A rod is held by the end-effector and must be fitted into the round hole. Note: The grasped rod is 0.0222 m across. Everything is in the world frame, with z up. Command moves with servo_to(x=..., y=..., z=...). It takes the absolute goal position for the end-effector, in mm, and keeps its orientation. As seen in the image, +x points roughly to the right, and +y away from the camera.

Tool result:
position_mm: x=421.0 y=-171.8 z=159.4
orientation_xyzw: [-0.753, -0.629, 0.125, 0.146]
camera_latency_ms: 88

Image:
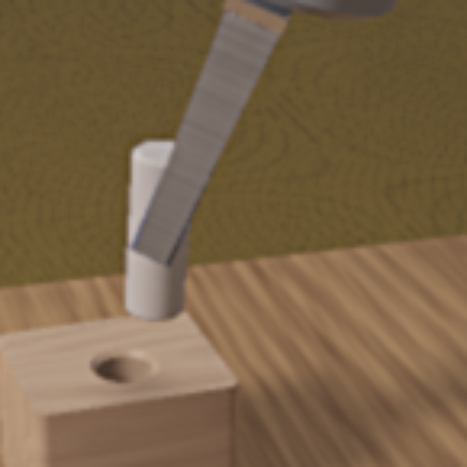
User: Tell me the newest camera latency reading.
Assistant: 88 ms

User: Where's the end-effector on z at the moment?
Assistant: 159.4

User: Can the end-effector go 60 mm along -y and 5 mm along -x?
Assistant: servo_to(x=416.0, y=-231.8, z=159.4)
